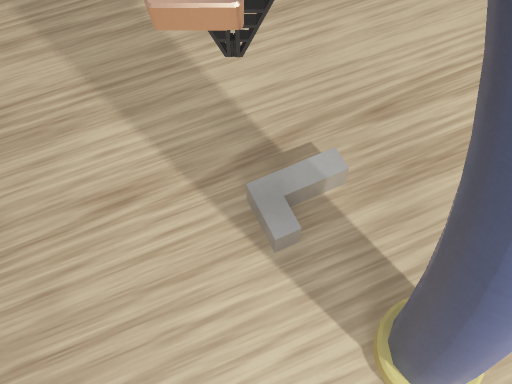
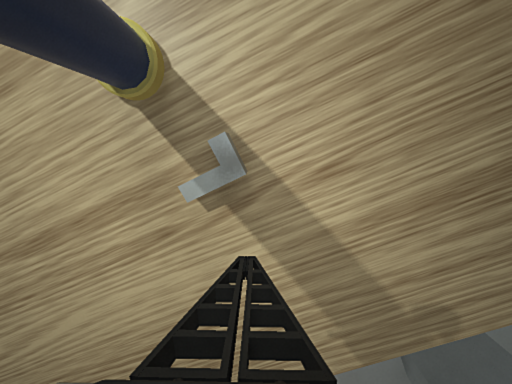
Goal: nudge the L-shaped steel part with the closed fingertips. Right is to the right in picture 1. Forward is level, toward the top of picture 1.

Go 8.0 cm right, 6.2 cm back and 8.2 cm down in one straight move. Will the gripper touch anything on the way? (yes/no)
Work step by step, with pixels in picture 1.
Path of the gripper's tip: (234, 53) to (328, 173)
Height above the table: 14.8 cm to 6.6 cm
Nothing is in the way.
Answer: no
